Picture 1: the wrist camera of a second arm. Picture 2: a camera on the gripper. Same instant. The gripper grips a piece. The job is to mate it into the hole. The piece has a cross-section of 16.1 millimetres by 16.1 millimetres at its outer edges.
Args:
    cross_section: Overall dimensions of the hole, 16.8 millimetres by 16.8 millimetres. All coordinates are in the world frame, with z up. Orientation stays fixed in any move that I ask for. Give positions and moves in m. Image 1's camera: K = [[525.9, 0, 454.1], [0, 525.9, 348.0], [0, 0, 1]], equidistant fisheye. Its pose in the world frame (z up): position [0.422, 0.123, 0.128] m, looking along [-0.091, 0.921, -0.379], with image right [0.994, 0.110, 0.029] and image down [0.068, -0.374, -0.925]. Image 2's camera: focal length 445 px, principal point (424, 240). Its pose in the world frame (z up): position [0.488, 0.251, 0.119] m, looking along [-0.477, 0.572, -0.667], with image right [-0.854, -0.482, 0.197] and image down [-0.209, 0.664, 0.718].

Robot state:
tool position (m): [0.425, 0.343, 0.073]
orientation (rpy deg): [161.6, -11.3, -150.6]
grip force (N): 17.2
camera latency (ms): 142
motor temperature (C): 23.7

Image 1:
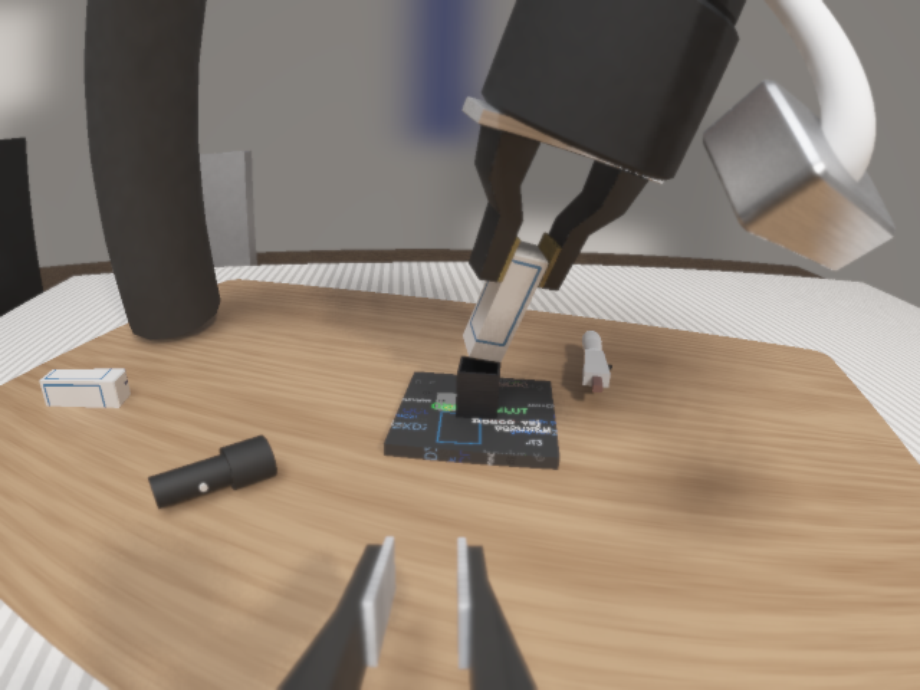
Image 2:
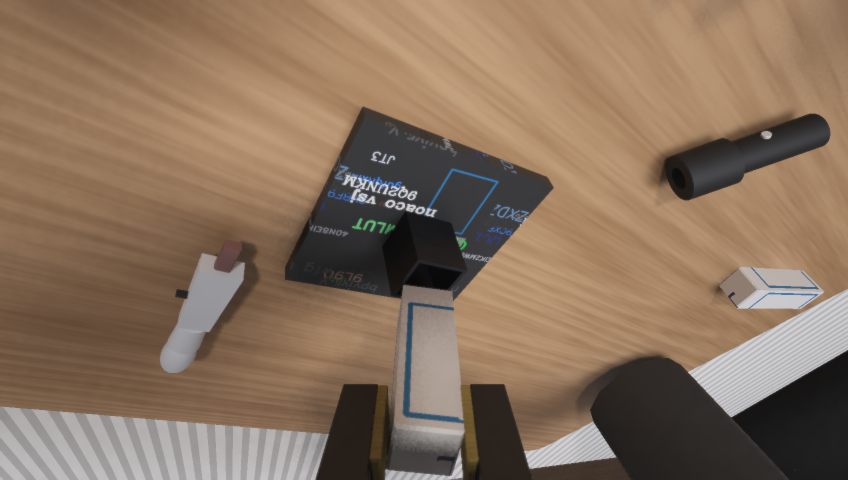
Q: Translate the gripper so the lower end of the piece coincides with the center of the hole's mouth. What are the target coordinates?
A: [0.425, 0.337, 0.068]
